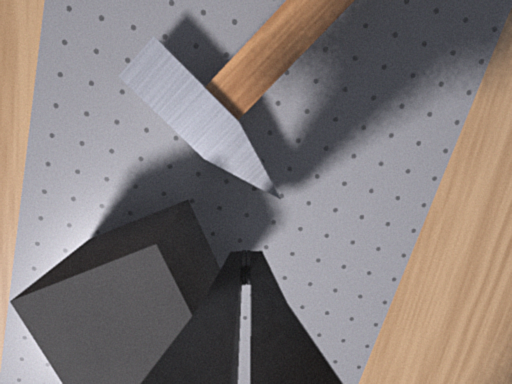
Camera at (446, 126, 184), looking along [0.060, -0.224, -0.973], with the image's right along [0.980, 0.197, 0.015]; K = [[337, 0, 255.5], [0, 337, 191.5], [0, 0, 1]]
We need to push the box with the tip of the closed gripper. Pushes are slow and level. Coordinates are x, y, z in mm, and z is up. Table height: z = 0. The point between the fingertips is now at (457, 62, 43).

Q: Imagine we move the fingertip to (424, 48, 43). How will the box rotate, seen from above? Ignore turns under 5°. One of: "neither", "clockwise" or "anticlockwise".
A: anticlockwise

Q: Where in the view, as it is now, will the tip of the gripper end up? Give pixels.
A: (169, 274)

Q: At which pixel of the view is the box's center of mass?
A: (141, 290)

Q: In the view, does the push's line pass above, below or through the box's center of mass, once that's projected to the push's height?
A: Above it
